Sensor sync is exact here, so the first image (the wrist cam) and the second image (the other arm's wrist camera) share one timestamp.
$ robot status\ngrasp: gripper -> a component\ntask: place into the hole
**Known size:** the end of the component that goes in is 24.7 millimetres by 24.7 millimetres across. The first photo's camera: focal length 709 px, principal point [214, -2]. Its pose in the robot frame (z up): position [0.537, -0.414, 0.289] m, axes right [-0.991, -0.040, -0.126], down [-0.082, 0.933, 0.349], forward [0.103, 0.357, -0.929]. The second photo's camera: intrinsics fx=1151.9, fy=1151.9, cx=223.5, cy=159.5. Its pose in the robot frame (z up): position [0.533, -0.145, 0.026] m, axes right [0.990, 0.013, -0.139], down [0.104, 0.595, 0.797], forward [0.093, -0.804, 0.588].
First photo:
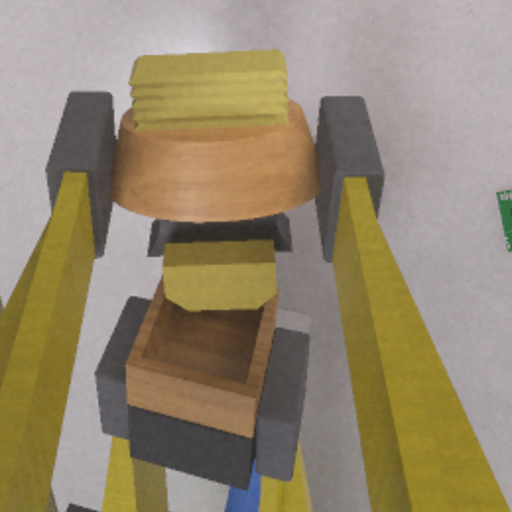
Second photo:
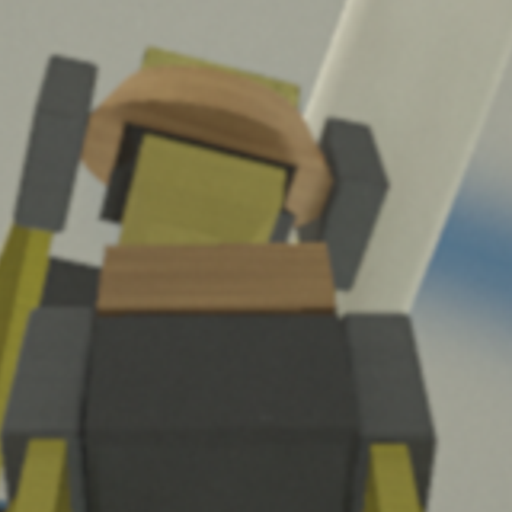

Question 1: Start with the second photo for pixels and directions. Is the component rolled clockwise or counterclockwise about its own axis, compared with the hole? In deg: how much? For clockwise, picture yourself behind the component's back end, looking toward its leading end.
Counterclockwise, 14 degrees
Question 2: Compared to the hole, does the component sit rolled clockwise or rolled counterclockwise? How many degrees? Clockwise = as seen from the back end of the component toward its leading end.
Counterclockwise, 14 degrees
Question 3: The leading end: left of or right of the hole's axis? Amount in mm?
Left, 4.0 mm
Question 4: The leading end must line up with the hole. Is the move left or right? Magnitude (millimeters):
Right, 4.0 mm
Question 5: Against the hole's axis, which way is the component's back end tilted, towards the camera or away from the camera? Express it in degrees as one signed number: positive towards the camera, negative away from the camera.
4
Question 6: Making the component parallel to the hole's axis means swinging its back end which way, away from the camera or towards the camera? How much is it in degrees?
Away, 4 degrees
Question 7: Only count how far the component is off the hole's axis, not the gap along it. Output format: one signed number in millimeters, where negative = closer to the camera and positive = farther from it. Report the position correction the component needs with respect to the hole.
-0.9
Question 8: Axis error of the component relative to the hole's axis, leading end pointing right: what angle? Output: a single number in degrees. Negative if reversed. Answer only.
-6
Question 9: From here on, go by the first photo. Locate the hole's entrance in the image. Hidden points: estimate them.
[206, 324]
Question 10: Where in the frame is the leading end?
[223, 283]
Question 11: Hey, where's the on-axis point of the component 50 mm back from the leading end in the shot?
[210, 105]
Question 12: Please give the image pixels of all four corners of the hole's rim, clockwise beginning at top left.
[173, 273], [267, 295], [246, 384], [140, 357]
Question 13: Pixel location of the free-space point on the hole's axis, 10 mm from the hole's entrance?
[207, 297]
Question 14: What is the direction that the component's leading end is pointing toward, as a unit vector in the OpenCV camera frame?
[0.06, 0.93, 0.37]
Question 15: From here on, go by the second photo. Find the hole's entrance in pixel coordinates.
[214, 331]
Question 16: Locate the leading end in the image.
[188, 269]
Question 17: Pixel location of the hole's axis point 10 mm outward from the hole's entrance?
[213, 291]
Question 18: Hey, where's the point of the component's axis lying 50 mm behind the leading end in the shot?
[213, 110]
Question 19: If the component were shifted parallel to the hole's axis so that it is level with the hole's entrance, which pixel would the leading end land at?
[188, 336]
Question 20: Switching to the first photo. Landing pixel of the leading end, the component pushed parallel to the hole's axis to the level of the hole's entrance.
[220, 331]
